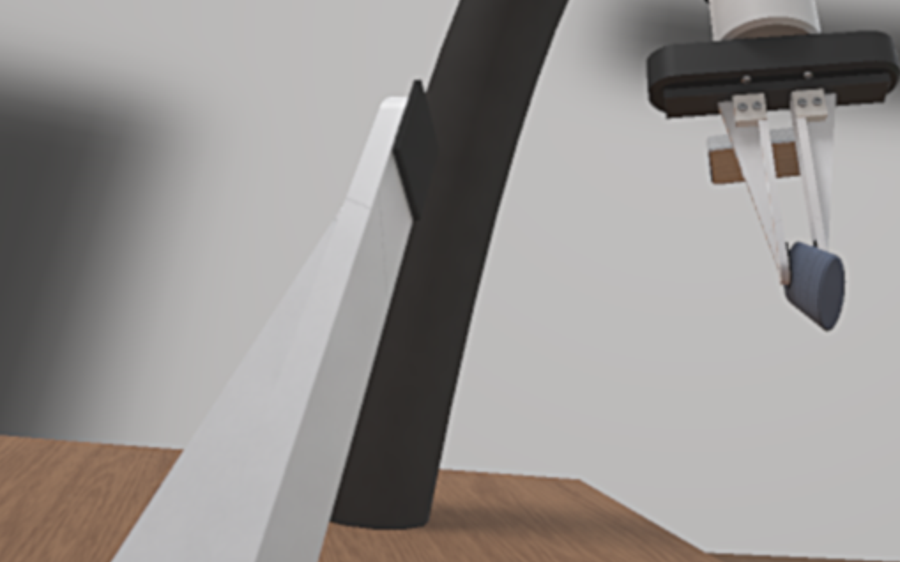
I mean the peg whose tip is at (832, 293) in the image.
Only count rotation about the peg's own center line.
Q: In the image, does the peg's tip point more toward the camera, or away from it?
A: toward

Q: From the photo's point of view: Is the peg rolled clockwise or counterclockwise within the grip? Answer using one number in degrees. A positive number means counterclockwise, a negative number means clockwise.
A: -12
